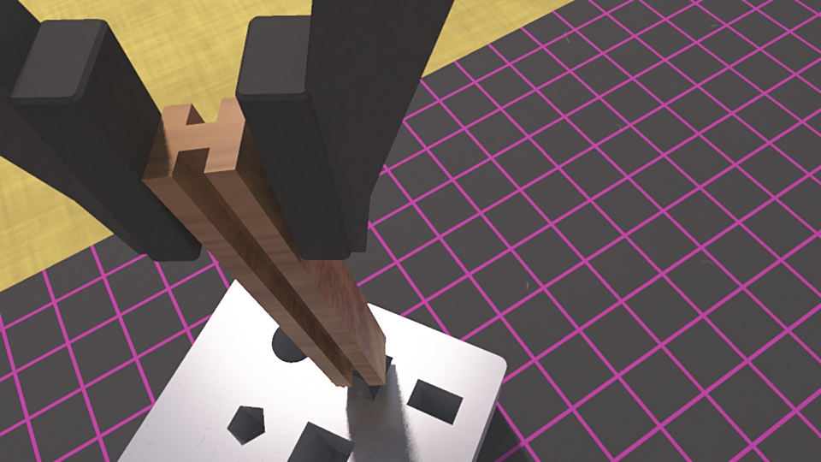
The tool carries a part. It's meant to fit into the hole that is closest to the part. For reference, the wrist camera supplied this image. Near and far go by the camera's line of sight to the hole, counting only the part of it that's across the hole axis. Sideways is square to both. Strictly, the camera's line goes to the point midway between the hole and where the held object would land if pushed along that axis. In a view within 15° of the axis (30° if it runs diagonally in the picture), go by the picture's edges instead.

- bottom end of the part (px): [361, 361]
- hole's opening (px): [362, 369]
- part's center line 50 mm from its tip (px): [294, 268]
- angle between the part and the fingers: 9.2°
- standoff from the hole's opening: 7.6 mm
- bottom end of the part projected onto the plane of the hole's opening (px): [365, 370]
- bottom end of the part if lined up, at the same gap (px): [358, 360]
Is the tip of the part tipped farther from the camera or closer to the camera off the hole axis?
closer
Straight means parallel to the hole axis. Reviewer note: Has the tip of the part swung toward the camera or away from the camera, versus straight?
The tip has swung 4.2° toward the camera.
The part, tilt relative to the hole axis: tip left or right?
right
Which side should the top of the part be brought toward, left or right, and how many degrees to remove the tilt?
Right, 5.5°
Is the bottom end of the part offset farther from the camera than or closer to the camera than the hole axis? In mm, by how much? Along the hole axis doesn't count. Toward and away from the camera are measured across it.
closer, 0.6 mm
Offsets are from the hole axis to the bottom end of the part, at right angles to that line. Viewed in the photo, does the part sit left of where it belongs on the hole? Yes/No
No
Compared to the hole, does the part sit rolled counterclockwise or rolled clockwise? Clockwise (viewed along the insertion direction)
counterclockwise
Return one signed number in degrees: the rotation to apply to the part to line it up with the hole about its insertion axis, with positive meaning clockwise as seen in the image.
24.1
